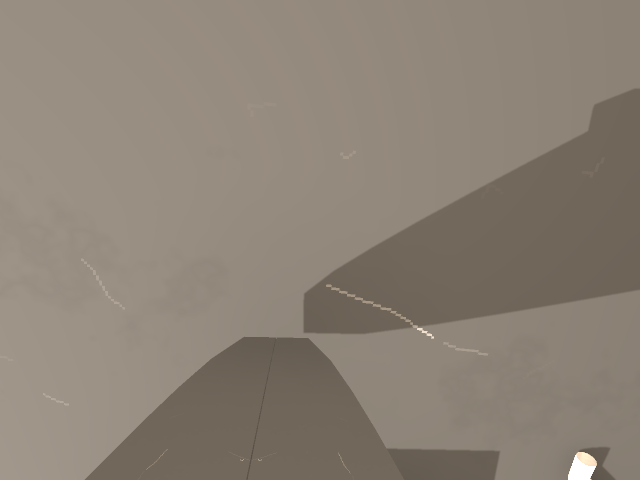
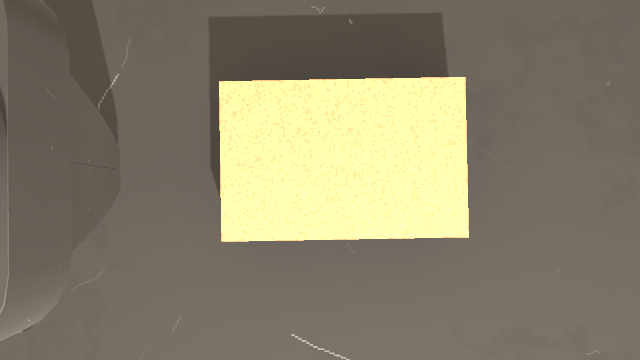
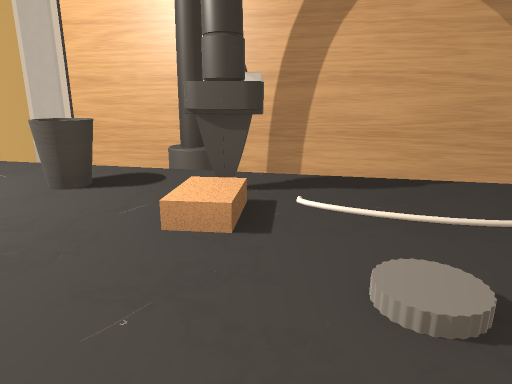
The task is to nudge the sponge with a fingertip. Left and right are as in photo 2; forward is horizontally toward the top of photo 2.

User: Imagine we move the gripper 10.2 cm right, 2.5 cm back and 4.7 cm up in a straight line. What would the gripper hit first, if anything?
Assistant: Nothing
